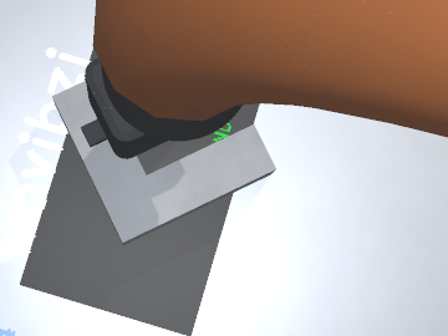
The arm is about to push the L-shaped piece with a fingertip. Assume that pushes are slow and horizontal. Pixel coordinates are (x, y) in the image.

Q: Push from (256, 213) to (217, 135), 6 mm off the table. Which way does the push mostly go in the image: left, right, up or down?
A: up

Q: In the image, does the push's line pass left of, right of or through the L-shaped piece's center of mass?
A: Right of it

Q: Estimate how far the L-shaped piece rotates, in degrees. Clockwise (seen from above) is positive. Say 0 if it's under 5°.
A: -31
